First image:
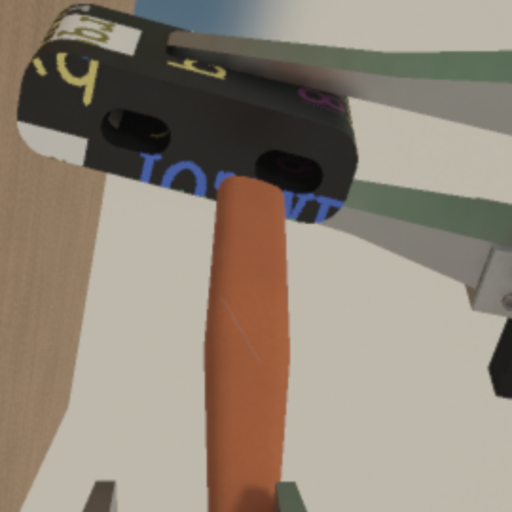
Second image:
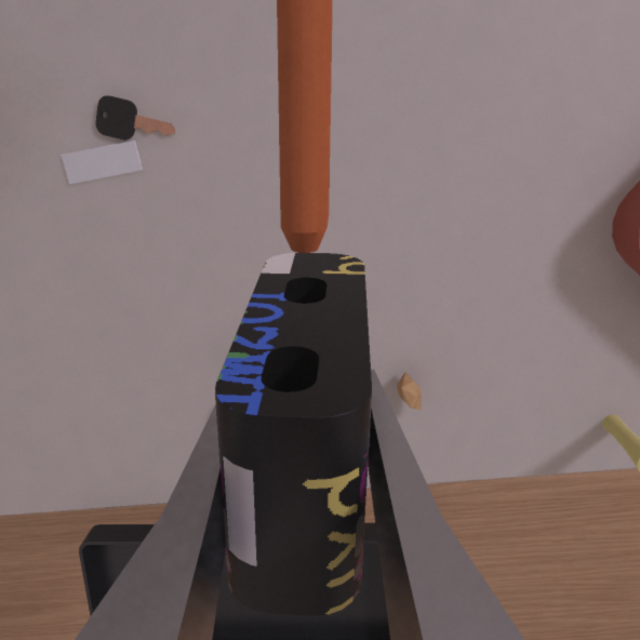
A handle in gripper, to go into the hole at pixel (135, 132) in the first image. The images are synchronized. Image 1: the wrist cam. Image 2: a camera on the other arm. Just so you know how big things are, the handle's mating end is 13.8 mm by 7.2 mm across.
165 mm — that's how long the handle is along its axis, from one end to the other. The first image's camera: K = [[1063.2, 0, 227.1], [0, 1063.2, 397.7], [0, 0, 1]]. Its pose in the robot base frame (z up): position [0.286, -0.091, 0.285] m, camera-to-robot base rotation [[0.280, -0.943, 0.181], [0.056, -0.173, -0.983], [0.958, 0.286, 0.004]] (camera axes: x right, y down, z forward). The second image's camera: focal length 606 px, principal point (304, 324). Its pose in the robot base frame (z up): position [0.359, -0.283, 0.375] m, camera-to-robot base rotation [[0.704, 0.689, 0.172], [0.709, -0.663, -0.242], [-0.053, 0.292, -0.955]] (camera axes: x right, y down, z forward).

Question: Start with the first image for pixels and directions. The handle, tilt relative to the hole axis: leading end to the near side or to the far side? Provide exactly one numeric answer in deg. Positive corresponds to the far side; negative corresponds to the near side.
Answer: 0

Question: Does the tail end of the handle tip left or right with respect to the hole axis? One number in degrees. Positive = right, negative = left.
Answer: 0

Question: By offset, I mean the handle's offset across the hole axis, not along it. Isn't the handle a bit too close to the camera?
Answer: No
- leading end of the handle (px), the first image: (251, 188)
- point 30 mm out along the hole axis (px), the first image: (119, 189)
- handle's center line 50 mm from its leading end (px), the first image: (248, 312)
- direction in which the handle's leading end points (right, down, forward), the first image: [0.03, -0.57, 0.82]
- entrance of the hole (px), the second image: (305, 289)
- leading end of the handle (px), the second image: (305, 245)
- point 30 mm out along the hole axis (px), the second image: (306, 143)
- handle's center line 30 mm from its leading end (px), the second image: (305, 39)
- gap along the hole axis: 17.7 mm
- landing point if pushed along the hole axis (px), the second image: (305, 343)
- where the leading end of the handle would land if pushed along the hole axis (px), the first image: (252, 155)
